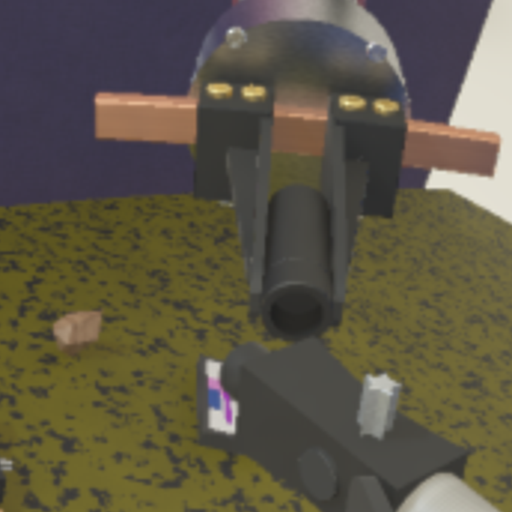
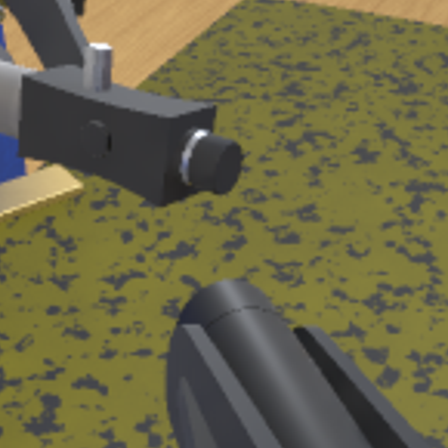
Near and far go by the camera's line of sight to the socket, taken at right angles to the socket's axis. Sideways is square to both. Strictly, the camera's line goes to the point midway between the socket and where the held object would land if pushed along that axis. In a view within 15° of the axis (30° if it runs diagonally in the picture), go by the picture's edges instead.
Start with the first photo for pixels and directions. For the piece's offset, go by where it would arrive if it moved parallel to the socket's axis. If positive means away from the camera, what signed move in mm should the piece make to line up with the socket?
+10.9 mm
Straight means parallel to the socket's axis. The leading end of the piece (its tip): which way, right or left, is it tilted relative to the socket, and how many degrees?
Left, 41°
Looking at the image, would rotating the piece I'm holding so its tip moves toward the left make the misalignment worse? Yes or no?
Yes
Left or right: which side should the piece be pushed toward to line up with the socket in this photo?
right
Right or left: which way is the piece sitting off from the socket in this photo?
left
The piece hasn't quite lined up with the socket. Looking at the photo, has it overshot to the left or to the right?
It has overshot to the left.
